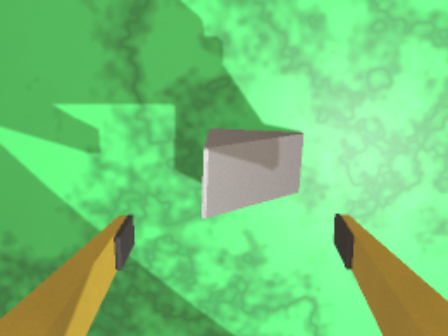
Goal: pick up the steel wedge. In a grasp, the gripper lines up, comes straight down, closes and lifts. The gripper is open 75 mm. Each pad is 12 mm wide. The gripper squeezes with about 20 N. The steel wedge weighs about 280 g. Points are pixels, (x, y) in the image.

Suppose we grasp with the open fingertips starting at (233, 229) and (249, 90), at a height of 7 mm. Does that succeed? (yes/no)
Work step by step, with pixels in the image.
Way in: clear.
The fingers overlap it by 27 mm from their tips.
Width at the pads: 32 mm
Once gripped, the pads press on it head-on.
Weight: about 280 g
Center of mass: (241, 167), 0 mm horizontally from the middle of where it's gripped
The pads can hold that.
Answer: yes
